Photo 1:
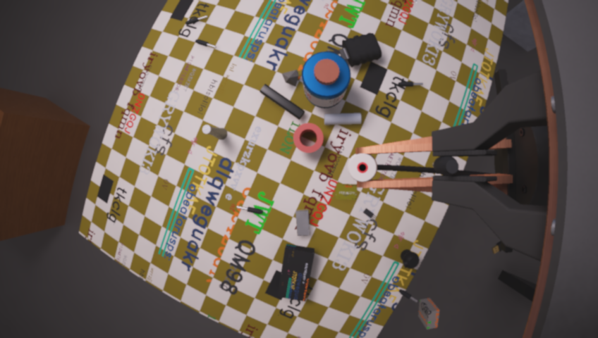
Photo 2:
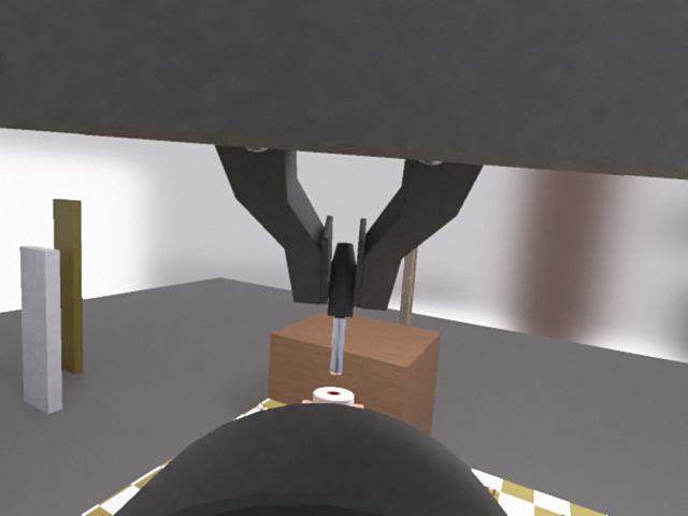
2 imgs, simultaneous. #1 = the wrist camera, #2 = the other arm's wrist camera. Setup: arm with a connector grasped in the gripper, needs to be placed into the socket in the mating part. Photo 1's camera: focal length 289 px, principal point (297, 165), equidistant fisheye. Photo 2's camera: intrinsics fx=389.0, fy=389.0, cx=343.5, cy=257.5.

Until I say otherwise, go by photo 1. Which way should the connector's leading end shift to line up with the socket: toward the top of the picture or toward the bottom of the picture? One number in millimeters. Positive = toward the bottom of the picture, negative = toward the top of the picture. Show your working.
Tip at (435, 164), socket at (362, 167)
Gap along the axis ≈ 18.0 mm
Pushed straight in, it lands at (428, 164)
Its miss has a component of 3.1 px toward the top of the picture
Scale that way ≈ 1.7 px/mm
Offset = 3.1 / 1.7 = 1.8 mm
=> 1.8
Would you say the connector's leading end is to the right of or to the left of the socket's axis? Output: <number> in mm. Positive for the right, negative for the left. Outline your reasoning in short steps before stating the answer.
Tip at (435, 164), socket at (362, 167)
Gap along the axis ≈ 18.0 mm
Pushed straight in, it lands at (428, 164)
Its miss has a component of 66.2 px to the right
Scale that way ≈ 1.66 px/mm
Offset = 66.2 / 1.66 = 39.9 mm
=> 39.9
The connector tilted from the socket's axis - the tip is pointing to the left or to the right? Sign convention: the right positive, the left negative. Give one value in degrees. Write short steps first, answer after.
Tip at (435, 164)
30 mm back along its center line: (446, 165)
If it were straight, that would be at (452, 165)
The difference has a component of 5.8 px to the left
At about 2.12 px/mm, that's 5.8 / 2.12 = 2.7 mm
Its back end leans asin(2.7 / 30) = 5° that way, so its tip points to the right
=> 5
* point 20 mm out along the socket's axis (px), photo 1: (362, 168)
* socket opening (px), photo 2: (333, 393)
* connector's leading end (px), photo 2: (335, 374)
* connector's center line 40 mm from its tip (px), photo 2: (344, 249)
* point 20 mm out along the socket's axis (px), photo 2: (337, 344)
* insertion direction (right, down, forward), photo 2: [-0.08, 1.00, -0.04]
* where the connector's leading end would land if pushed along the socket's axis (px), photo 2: (331, 431)
